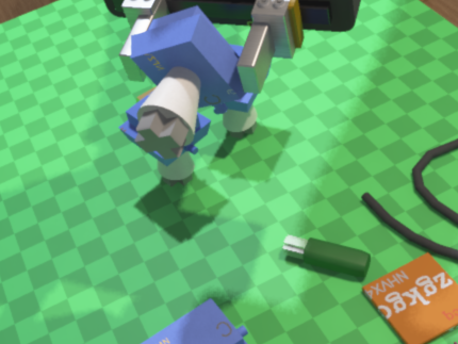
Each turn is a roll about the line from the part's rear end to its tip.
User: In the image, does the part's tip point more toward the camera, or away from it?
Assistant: toward
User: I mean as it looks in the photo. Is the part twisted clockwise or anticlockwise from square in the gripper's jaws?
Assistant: anticlockwise
